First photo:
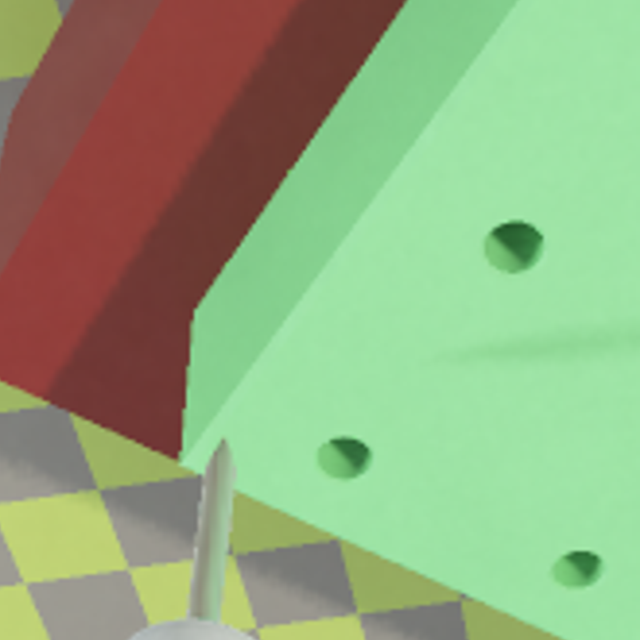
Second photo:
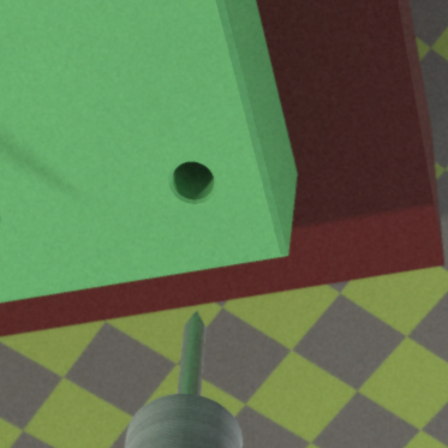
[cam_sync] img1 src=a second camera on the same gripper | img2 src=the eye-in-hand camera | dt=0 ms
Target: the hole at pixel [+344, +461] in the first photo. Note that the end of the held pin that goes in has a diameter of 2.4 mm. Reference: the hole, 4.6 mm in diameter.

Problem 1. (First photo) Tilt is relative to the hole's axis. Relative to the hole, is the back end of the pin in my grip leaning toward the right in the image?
No
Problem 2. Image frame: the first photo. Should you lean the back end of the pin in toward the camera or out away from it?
toward
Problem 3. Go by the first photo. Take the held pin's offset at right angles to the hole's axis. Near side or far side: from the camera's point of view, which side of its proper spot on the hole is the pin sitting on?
Near side
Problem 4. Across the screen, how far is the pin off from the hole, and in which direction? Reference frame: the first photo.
10 mm to the left
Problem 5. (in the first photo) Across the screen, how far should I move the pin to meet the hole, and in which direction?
10 mm to the right
